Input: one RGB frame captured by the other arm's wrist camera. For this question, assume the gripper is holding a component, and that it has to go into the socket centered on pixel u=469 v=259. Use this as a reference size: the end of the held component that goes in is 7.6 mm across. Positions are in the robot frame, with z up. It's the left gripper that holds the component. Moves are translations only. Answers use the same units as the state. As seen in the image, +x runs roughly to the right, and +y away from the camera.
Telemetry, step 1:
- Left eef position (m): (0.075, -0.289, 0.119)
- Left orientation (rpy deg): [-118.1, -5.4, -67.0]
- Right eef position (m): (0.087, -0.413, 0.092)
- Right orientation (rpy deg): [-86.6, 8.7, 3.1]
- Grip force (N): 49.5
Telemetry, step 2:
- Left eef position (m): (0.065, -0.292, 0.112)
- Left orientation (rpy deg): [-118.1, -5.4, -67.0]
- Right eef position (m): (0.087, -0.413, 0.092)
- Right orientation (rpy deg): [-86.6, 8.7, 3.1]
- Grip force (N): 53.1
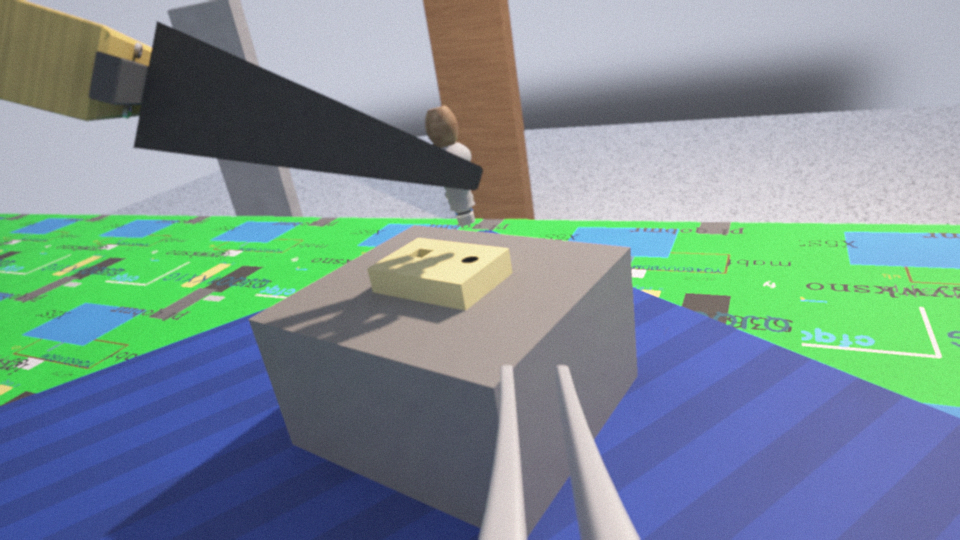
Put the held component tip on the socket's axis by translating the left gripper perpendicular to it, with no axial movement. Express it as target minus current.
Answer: (0.001, -0.015, 0.000)
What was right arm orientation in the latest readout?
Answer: [-86.6, 8.7, 3.1]
